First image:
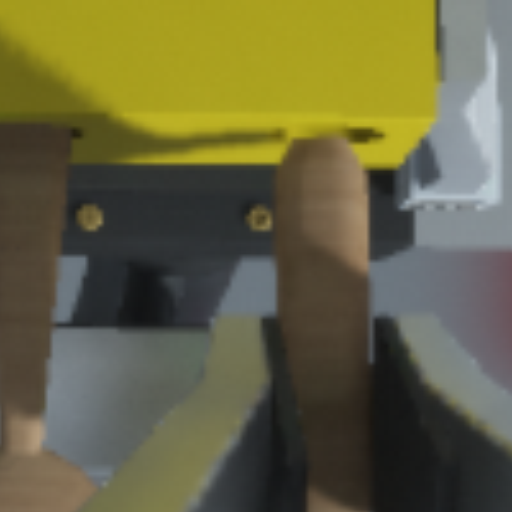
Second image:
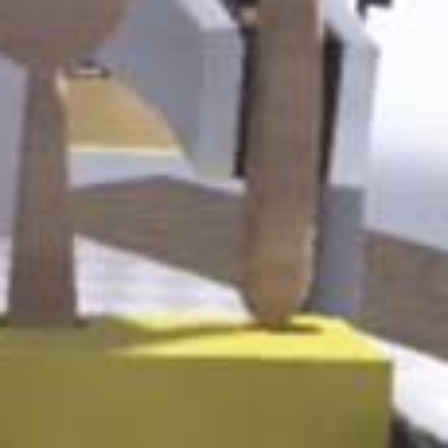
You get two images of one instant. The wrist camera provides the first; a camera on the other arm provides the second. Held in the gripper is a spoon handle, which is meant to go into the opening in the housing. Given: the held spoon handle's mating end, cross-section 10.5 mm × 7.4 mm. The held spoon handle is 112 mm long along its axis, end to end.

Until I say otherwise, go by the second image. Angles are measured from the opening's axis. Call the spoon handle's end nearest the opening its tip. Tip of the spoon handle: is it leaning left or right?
Left.

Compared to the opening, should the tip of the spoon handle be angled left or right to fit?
Right.

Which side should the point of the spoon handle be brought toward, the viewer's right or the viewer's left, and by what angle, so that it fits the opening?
The viewer's right, 2°

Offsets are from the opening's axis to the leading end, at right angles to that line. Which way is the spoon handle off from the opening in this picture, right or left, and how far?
Left, 1.6 mm
